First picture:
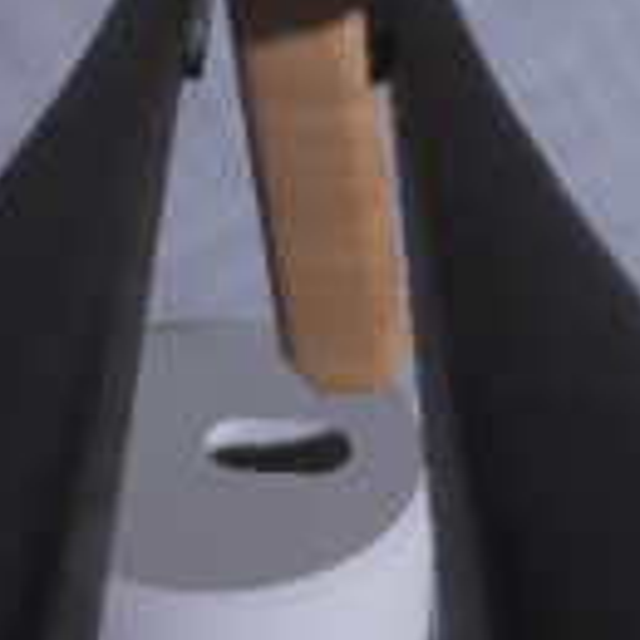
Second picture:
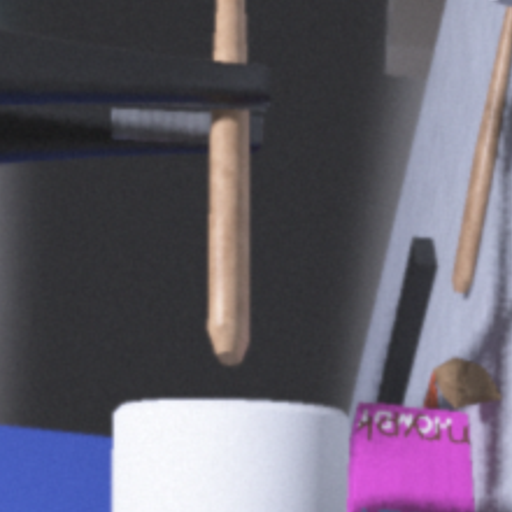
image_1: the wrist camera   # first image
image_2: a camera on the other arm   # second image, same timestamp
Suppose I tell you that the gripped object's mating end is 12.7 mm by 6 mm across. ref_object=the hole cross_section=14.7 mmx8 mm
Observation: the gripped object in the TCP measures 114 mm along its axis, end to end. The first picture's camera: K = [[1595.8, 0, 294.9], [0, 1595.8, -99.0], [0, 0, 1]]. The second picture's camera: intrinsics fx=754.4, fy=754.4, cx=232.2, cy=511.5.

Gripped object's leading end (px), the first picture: (349, 382)
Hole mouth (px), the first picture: (278, 446)
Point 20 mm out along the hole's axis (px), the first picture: (283, 272)
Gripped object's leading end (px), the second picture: (228, 358)
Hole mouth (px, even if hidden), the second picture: (228, 407)
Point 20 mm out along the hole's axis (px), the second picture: (231, 298)
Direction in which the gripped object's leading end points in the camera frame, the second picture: [-0.01, 0.99, -0.10]
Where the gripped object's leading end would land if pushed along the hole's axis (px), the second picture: (227, 404)
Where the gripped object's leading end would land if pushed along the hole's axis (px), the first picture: (346, 451)

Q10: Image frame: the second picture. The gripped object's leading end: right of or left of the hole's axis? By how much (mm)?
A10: Left, 0.2 mm

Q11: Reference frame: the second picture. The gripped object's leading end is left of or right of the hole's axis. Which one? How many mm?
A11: Left, 0.2 mm

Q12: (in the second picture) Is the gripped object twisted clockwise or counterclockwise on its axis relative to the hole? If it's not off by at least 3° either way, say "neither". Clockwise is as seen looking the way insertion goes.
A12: Clockwise

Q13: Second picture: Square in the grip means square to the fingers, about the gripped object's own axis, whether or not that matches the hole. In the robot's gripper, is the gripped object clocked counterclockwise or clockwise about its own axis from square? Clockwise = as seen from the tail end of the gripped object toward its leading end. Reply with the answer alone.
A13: Clockwise

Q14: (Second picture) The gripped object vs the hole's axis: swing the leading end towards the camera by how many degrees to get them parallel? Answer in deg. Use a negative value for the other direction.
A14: -9

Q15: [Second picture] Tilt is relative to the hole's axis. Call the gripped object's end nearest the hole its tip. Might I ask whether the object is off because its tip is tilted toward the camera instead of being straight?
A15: Yes

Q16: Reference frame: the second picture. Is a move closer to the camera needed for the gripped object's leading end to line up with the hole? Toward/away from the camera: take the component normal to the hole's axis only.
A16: No

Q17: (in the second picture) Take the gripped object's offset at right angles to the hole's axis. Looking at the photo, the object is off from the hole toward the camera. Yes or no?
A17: Yes

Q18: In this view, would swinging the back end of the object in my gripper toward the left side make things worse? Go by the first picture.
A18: Yes

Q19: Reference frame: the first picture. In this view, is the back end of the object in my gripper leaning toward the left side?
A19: Yes
